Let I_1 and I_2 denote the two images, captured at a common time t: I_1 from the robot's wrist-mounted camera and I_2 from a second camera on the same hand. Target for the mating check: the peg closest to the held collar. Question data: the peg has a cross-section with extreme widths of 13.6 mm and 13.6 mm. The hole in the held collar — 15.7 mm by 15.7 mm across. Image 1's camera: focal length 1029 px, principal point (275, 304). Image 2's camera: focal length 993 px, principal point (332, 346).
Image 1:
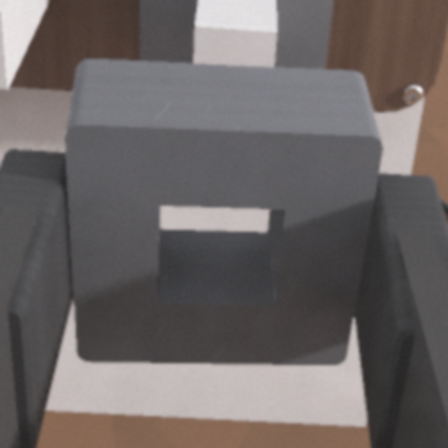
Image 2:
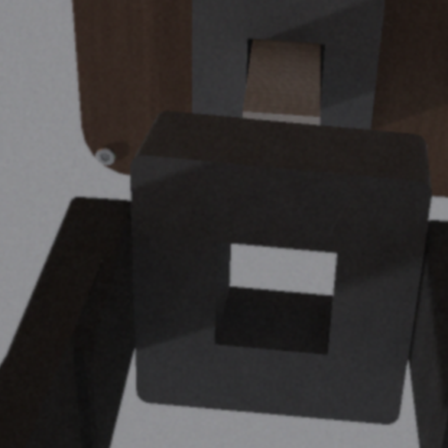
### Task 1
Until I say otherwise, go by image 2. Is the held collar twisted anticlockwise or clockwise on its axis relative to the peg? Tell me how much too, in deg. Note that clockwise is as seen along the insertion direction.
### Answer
0°
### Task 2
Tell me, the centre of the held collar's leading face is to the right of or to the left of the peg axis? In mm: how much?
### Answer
1.6 mm right
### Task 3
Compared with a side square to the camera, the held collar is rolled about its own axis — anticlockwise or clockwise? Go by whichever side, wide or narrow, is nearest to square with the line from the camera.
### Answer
Anticlockwise
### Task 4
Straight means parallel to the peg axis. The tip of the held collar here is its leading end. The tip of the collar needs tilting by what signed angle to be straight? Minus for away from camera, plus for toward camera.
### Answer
+4°
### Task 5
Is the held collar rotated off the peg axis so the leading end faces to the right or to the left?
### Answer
Right
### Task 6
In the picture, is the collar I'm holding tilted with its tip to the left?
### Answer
No
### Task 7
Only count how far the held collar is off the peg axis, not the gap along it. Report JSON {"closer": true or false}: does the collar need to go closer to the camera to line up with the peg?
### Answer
{"closer": false}
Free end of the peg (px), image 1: (233, 67)
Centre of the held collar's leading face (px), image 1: (216, 185)
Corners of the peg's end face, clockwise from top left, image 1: (194, 26), (277, 32), (270, 107), (192, 102)
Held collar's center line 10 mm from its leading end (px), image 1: (218, 227)
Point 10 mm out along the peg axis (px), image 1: (232, 92)
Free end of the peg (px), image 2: (279, 150)
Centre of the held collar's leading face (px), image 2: (284, 244)
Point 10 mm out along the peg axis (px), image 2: (277, 175)
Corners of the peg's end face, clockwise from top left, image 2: (242, 111), (320, 117), (314, 186), (240, 181)
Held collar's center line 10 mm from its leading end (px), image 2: (278, 276)
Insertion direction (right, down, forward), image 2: [-0.01, -0.59, 0.80]
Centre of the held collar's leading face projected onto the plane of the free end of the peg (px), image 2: (289, 139)
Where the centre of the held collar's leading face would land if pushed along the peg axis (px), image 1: (223, 79)
